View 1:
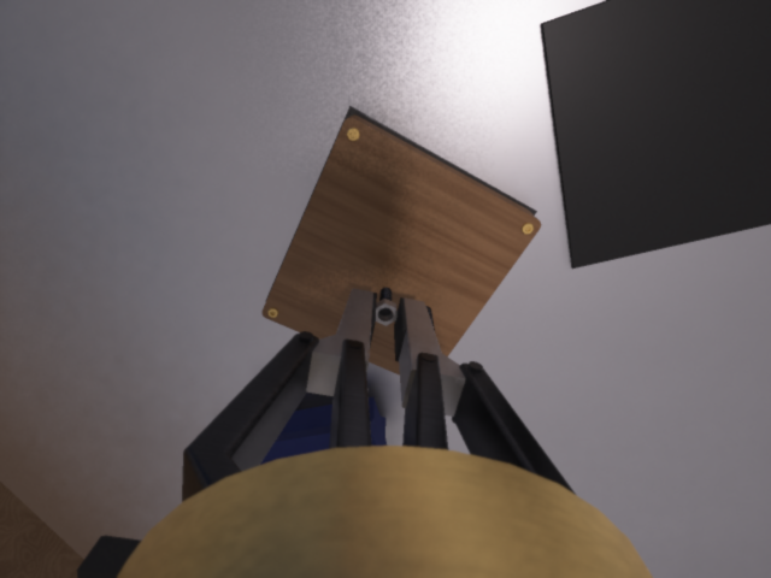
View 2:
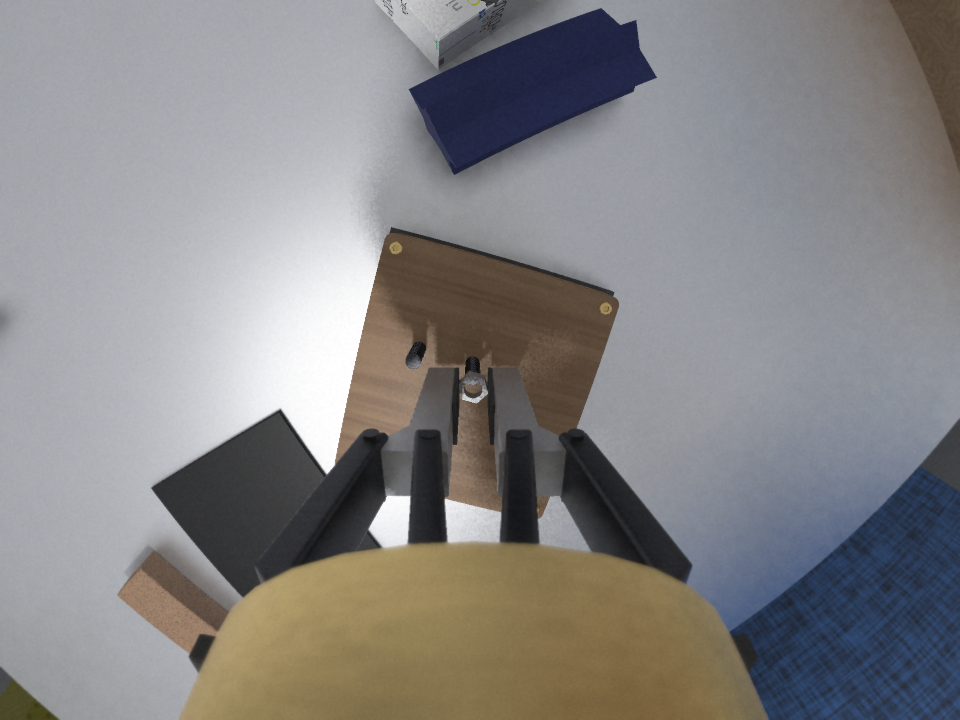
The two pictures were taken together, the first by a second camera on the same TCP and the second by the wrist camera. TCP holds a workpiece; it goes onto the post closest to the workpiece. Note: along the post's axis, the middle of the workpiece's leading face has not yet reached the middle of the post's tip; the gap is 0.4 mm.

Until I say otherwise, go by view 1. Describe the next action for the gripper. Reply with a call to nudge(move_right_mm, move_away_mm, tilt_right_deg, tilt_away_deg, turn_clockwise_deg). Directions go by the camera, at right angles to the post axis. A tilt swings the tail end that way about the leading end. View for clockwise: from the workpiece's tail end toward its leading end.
nudge(0.0, 2.5, -2, 2, 0)
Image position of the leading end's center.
[385, 309]
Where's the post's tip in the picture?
[385, 313]
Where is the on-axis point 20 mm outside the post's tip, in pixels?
[384, 338]
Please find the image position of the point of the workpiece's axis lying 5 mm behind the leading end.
[385, 314]
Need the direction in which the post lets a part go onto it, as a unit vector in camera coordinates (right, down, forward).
[0.02, -0.45, 0.89]
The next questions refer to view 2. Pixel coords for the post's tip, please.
[472, 377]
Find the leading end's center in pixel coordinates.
[473, 384]
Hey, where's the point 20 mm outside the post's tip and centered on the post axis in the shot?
[472, 395]
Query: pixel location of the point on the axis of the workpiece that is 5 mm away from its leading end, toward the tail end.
[473, 389]
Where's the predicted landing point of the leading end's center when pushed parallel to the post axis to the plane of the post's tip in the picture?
[473, 384]
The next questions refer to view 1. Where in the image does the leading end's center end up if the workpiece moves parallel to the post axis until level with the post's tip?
[385, 308]
